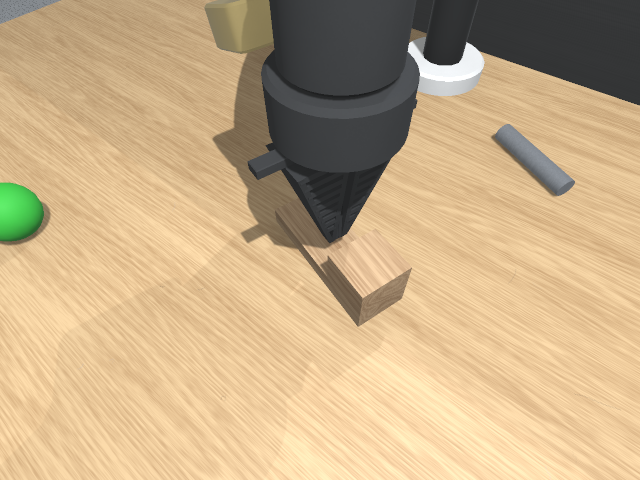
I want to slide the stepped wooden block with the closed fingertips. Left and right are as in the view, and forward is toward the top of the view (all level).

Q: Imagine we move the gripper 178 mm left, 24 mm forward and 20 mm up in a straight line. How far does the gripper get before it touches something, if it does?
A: All the way
